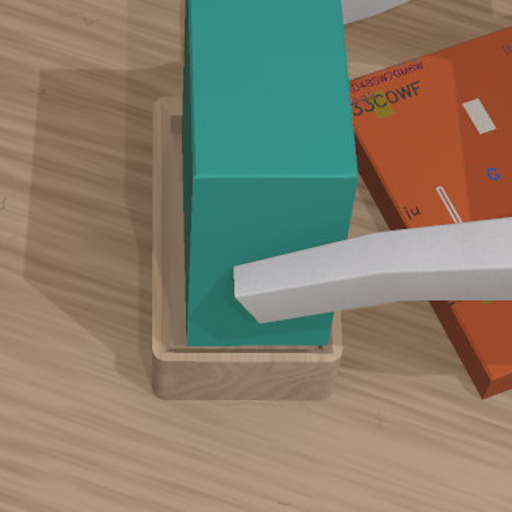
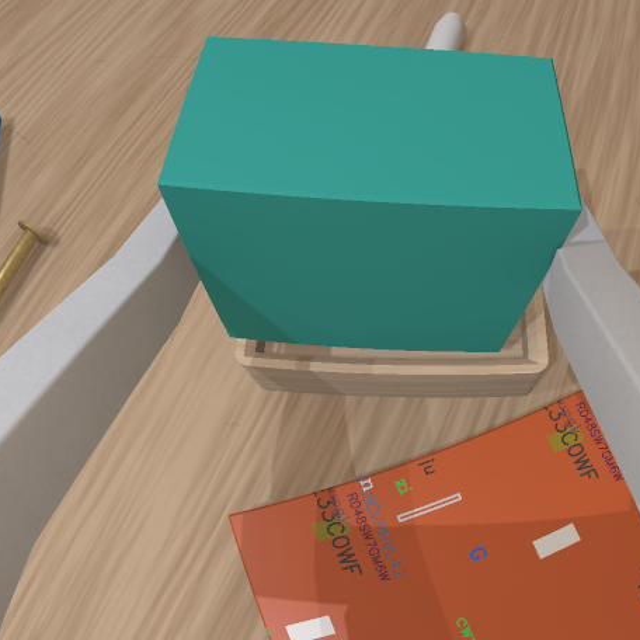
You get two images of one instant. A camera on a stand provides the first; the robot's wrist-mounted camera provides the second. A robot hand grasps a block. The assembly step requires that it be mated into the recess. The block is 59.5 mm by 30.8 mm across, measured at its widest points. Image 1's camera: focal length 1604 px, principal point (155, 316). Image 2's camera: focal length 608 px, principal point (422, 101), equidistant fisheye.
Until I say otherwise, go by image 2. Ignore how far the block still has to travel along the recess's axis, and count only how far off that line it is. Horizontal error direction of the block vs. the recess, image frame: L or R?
L

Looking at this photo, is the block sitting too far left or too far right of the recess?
It's sitting too far left.

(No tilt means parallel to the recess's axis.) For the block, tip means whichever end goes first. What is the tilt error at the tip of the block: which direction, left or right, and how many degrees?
Left, 5°

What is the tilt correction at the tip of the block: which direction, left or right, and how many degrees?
Right, 5°

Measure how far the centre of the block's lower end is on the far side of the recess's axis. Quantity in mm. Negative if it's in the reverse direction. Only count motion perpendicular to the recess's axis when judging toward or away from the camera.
-0.4

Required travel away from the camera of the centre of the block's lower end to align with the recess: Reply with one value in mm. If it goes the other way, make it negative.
0.4
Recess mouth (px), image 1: (244, 223)
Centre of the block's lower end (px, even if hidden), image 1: (251, 235)
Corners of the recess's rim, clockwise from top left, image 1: (170, 110), (311, 111), (323, 345), (170, 344)
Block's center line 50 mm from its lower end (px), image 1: (265, 91)
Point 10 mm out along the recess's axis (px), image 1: (246, 200)
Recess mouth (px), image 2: (392, 289)
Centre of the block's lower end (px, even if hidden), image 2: (367, 287)
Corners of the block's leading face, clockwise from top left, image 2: (251, 223), (489, 237), (496, 350), (232, 336)
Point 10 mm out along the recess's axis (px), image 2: (390, 270)
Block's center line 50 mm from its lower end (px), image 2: (372, 156)
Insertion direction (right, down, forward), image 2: [0.00, 0.68, 0.74]
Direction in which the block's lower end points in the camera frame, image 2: [-0.09, 0.68, 0.73]
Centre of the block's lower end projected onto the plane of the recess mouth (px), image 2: (368, 293)
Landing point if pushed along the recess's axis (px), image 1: (250, 244)
